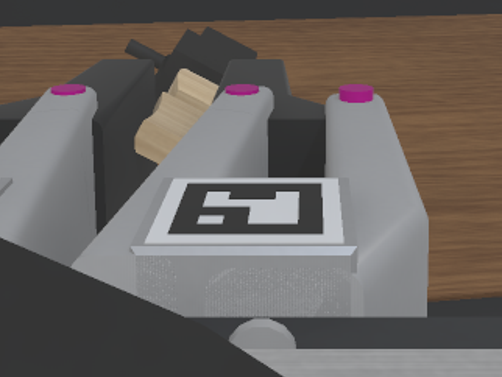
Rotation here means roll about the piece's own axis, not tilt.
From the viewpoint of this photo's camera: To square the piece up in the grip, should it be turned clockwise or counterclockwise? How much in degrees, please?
Counterclockwise, 28°
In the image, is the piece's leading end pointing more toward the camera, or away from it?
Away
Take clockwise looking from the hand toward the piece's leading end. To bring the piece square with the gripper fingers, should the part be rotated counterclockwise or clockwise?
Counterclockwise
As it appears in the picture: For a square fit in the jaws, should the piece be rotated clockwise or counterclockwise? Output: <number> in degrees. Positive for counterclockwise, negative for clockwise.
+28
